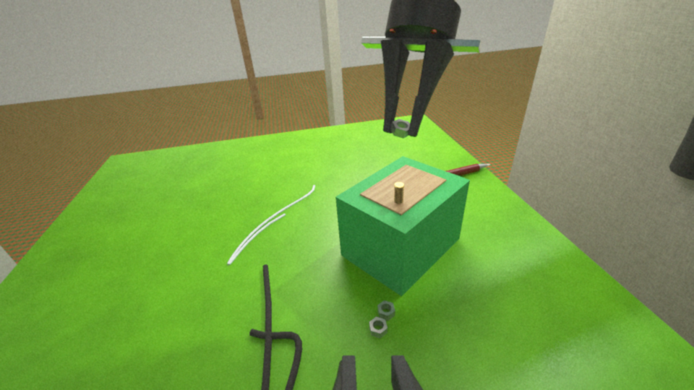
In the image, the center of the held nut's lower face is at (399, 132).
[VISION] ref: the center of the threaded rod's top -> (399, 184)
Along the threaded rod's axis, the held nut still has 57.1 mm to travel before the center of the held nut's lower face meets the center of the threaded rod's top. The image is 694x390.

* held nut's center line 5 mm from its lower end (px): (401, 127)
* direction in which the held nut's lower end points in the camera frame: [-0.16, 0.68, 0.71]
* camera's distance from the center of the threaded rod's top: 33.6 cm
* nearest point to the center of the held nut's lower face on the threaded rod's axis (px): (401, 131)
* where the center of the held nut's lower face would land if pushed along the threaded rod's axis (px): (397, 185)

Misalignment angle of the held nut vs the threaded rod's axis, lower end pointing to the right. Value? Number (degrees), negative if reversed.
-14.2

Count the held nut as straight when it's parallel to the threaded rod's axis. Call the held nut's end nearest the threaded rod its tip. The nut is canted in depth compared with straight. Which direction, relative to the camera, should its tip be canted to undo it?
Toward the camera

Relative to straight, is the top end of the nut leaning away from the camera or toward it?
It leans 10.2 degrees toward the camera.

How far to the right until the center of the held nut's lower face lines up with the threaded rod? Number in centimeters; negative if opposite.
0.1

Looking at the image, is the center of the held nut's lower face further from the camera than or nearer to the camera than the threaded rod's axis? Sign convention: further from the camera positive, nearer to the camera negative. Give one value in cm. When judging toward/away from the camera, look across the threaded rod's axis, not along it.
-0.2
